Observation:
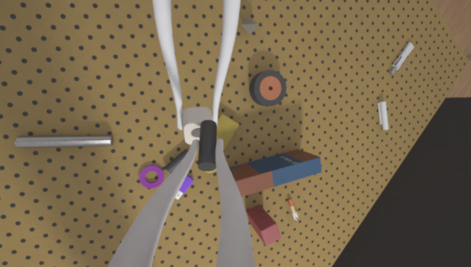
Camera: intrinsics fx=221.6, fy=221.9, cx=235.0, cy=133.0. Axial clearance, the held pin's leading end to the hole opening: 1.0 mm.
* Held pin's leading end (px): (208, 125)
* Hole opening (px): (199, 133)
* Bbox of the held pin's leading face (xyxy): [200, 119, 216, 130]
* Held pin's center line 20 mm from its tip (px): (207, 146)
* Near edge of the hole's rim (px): (198, 128)
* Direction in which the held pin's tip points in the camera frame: [-0.04, -0.80, 0.60]
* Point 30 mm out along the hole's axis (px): (202, 165)
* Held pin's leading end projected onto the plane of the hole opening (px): (208, 124)

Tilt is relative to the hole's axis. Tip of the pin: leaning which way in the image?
Right

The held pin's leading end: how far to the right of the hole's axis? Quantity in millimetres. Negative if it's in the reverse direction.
8

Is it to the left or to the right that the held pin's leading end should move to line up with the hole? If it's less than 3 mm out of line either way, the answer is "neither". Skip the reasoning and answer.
Left

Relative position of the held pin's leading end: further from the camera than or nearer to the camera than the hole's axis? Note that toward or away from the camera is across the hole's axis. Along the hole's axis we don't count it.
Nearer

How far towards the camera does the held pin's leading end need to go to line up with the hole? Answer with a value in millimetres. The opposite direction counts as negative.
-11
